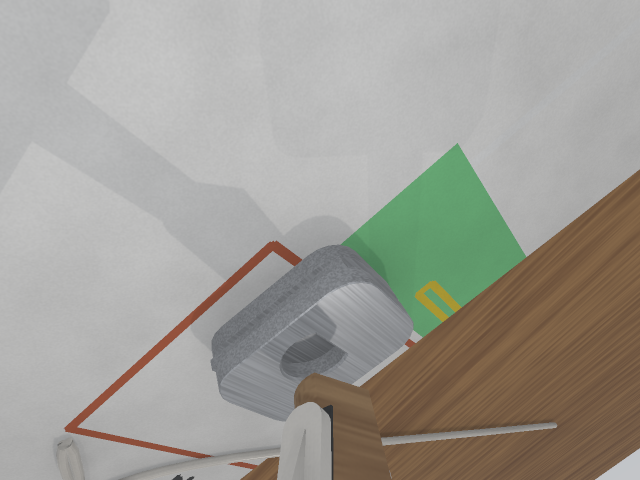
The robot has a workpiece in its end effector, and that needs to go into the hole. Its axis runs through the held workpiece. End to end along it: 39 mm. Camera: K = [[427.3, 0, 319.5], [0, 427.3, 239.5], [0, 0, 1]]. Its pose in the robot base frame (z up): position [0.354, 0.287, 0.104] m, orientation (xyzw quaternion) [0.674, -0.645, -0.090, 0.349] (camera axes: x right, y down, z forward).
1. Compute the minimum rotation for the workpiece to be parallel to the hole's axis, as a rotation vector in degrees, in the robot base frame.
[15, -8, 0]

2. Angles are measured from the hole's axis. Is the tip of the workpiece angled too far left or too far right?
Too far right

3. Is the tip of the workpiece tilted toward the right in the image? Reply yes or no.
yes

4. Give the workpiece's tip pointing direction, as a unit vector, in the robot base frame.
[-0.14, -0.25, -0.96]

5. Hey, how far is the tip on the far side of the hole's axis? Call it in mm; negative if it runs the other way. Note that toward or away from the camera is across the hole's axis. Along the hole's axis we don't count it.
-0.1

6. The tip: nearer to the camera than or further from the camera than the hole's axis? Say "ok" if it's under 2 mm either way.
ok

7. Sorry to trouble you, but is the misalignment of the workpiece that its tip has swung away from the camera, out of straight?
Yes

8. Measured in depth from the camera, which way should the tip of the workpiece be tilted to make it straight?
Toward the camera

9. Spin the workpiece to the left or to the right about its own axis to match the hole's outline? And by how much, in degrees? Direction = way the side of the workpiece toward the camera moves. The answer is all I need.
right, 23°
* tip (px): (331, 392)
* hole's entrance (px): (315, 357)
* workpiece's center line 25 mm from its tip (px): (342, 466)
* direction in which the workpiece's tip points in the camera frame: [-0.10, -0.47, 0.88]
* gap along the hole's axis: 14.5 mm
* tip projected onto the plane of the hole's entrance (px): (316, 356)
